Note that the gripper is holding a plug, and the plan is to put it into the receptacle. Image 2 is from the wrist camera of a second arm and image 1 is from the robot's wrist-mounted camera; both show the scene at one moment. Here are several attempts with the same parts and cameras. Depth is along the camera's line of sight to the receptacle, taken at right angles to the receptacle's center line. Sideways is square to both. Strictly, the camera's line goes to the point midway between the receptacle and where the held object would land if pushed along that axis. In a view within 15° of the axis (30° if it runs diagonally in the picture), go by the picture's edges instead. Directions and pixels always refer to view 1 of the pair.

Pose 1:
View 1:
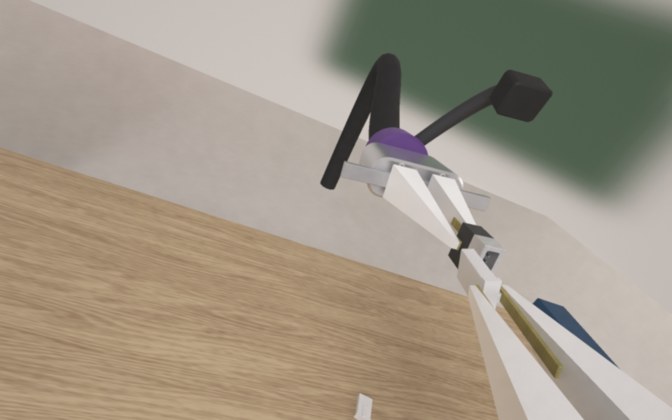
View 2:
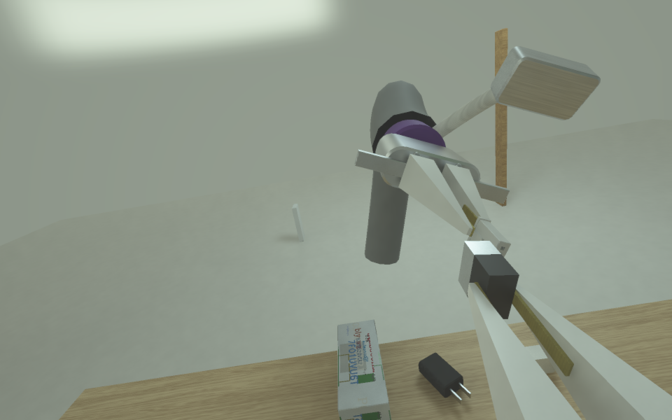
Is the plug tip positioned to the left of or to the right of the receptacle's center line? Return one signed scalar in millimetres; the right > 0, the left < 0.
-6.2
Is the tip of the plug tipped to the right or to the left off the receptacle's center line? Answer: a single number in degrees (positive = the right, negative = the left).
2
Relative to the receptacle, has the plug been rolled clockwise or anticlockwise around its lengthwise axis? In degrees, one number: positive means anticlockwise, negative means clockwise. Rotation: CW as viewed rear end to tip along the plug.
16
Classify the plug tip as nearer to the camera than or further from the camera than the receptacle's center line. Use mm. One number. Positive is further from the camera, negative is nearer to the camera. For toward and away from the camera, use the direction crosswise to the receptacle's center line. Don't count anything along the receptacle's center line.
-9.6
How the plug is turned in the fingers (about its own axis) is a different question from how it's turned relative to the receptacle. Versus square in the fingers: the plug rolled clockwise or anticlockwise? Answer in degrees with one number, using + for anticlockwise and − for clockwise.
0
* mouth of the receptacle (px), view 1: (486, 266)
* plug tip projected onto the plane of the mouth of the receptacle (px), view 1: (463, 261)

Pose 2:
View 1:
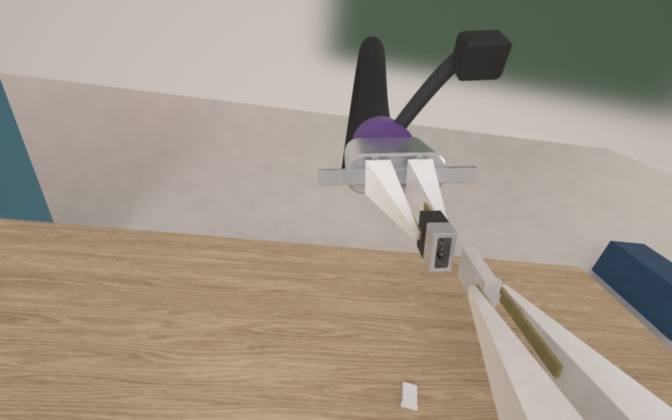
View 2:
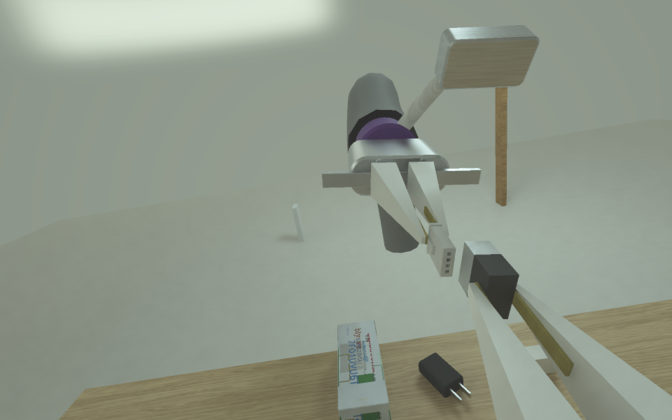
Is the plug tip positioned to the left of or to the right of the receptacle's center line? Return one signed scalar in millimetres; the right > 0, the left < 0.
6.3
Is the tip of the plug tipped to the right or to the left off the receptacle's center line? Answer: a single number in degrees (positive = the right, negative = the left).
1
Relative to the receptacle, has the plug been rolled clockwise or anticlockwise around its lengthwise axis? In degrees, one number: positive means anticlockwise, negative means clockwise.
0
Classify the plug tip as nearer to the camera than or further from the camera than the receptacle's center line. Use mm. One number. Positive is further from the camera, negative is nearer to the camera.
7.5
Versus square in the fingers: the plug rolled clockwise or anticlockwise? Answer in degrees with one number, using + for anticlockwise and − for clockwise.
0
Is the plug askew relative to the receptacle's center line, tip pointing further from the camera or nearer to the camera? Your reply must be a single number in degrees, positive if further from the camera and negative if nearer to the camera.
-1
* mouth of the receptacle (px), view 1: (442, 253)
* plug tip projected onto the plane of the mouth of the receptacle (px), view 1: (463, 258)

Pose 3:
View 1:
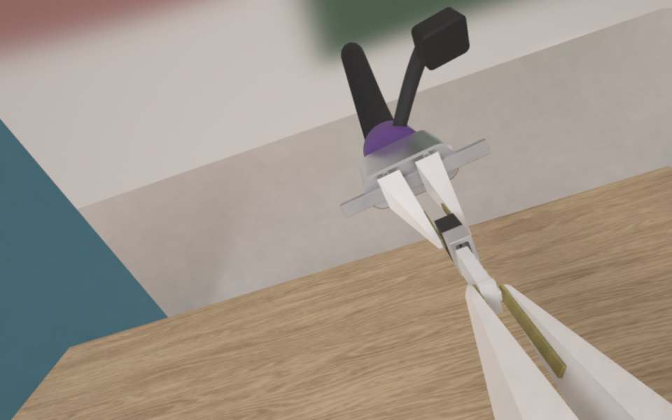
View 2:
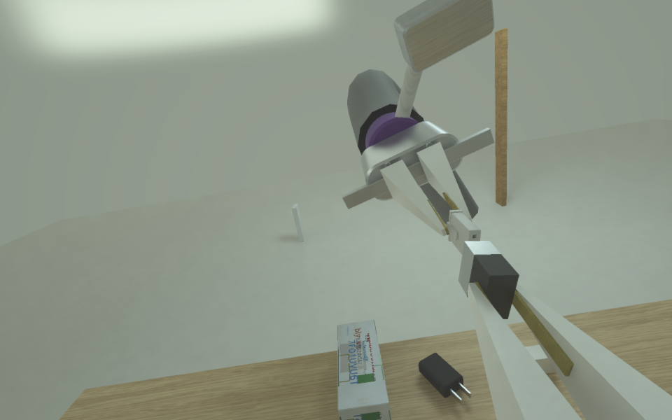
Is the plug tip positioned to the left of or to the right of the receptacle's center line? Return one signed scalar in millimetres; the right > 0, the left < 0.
-1.6
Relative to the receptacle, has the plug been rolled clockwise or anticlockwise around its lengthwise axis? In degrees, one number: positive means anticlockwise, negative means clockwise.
-3
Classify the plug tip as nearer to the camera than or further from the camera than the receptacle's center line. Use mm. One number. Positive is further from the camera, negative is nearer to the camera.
-3.9
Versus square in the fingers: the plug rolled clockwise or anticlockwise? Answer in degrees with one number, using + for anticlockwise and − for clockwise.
22
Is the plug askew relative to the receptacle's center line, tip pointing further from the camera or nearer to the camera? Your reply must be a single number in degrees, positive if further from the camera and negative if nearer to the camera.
-5
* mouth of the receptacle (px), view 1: (466, 256)
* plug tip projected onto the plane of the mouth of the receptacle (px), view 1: (459, 252)

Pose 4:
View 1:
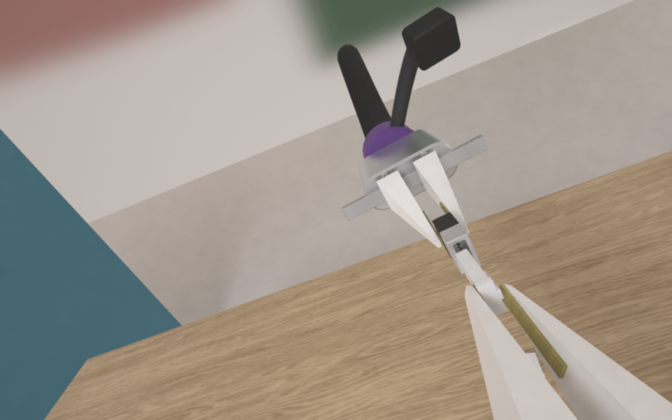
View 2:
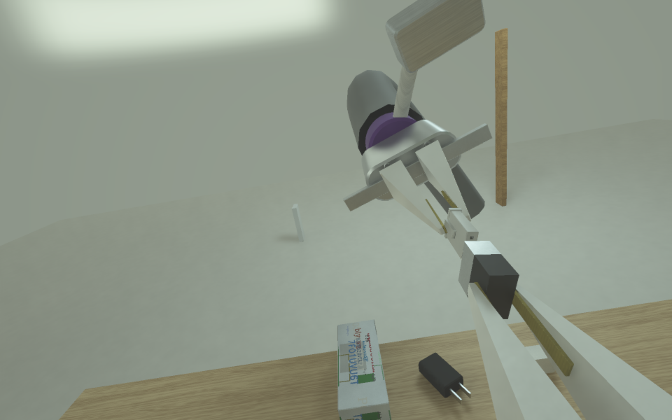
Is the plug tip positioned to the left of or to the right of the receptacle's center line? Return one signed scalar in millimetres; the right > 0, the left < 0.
-1.4
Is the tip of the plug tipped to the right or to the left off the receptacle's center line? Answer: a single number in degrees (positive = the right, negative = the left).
0
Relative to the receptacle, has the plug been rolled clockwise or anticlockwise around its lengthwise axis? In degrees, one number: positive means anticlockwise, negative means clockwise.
2
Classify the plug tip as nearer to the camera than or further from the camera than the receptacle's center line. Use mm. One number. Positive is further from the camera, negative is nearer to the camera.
-2.1
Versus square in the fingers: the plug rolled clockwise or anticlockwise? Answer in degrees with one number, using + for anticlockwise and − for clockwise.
30
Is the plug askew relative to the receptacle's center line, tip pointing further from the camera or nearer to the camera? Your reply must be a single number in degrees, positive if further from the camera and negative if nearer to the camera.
0
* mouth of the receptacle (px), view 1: (464, 254)
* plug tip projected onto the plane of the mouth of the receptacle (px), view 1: (459, 253)

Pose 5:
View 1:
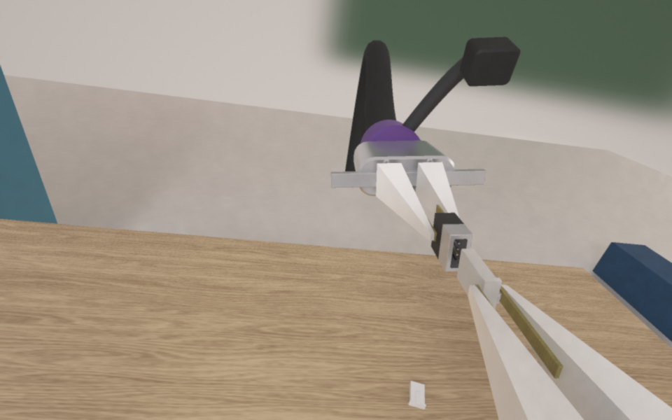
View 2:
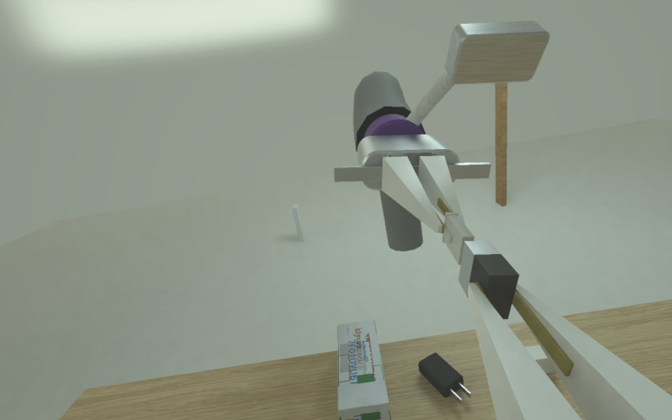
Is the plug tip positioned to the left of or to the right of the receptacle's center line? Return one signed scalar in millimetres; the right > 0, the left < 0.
0.0
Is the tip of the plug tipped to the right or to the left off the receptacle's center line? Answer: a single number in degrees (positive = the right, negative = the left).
0
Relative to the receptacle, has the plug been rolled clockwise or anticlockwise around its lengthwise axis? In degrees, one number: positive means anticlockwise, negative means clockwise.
0
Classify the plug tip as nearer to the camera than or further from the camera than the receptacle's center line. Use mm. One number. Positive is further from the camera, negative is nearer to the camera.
0.0
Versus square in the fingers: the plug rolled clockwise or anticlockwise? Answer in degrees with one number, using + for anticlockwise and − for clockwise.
0
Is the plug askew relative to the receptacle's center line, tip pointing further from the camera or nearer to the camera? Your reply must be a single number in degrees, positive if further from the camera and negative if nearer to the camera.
0
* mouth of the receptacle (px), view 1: (458, 253)
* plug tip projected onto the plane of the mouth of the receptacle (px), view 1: (458, 253)

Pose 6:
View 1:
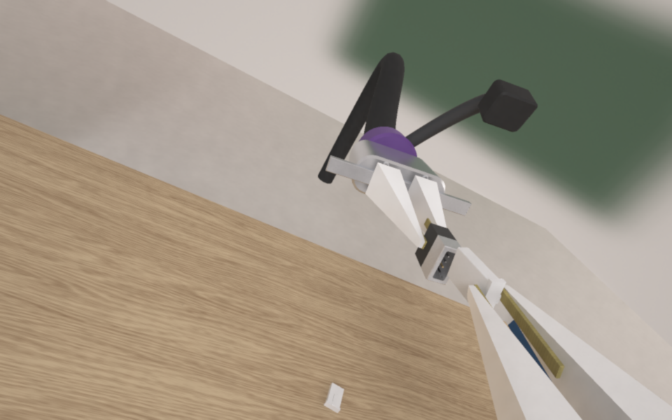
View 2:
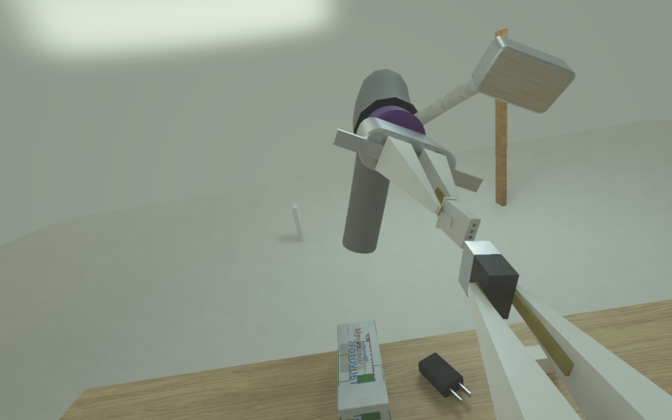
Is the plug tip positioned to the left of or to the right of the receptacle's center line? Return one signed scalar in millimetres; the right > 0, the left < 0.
5.7
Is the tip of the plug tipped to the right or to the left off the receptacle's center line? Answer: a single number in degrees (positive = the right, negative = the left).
-7
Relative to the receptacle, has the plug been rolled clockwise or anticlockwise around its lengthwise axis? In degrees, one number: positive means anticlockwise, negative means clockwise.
9
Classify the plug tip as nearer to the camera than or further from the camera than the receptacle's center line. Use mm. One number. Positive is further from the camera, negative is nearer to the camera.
-6.0
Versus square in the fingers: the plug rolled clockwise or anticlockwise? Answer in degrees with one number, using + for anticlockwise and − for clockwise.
-11
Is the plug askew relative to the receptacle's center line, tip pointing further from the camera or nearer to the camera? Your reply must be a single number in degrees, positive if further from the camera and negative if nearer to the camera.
-8
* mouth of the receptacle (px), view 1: (445, 266)
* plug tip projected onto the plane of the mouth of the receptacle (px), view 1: (451, 251)
